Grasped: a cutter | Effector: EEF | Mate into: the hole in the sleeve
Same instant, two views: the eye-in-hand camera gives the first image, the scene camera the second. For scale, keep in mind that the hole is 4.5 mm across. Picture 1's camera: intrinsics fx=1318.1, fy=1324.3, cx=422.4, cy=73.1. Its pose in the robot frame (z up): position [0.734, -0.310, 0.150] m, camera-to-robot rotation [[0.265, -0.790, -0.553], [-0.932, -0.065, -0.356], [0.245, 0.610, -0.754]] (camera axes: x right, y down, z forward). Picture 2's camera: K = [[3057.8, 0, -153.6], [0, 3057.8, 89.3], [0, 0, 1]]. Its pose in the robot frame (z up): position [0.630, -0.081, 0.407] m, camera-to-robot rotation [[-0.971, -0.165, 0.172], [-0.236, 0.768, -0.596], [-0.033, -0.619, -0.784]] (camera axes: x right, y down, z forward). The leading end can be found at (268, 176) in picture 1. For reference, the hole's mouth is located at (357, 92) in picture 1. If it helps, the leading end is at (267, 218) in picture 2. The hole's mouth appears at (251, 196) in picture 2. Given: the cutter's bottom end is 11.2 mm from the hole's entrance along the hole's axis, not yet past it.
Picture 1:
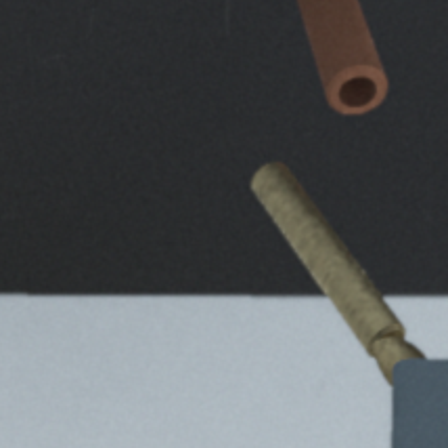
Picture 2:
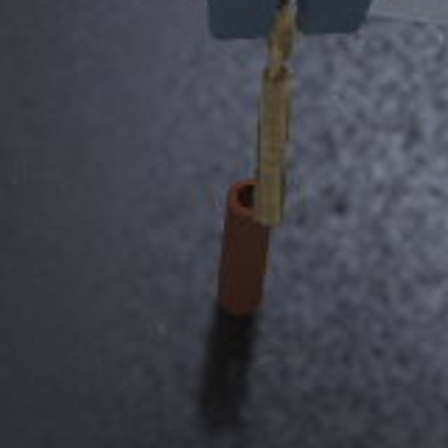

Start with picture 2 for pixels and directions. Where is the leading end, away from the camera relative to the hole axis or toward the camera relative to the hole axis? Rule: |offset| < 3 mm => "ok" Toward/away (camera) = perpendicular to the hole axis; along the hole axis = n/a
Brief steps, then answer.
Picture 2: leading end at (267, 218), hole at (251, 196)
Picture 1: leading end at (268, 176), hole at (357, 92)
Let g be the gap along the axis, d the offset away from picture 2's camera, and s the offset to the right in picture 2
s ≈ 2.8 mm
In picture 2 it looks -2.8 mm out along the axis: 0.6 g + 0.8 d = -2.8
In picture 1 it looks -11.8 mm across the axis (right is positive): 0.91 d - 0.42 s = -11.8
Solving: g = 10.9 mm, d = -11.7 mm
=> toward
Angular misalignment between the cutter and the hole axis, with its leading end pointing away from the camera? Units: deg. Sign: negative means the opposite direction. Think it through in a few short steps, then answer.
Leading end at (267, 218)
30 mm back along its center line: (278, 47)
If it were straight, that would be at (283, 90)
The difference has a component of 47.4 px away from the camera
At about 5.63 px/mm, that's 47.4 / 5.63 = 8.4 mm
Its back end leans asin(8.4 / 30) = 16° that way, so its leading end points toward the camera
=> -16
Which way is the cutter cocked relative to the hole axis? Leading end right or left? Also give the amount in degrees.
right, 3°
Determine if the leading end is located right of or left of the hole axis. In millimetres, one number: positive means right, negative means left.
2.8
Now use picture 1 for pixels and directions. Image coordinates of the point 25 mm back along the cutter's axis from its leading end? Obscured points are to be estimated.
(383, 337)
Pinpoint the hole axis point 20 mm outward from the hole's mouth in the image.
(398, 212)
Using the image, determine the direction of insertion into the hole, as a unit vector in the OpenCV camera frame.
[-0.25, -0.61, 0.75]
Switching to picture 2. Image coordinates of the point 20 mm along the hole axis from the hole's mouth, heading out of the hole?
(260, 115)
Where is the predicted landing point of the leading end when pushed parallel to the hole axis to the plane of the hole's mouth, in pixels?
(261, 262)
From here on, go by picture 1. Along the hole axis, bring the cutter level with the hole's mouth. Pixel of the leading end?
(253, 109)
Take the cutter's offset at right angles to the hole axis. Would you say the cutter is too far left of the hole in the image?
Yes
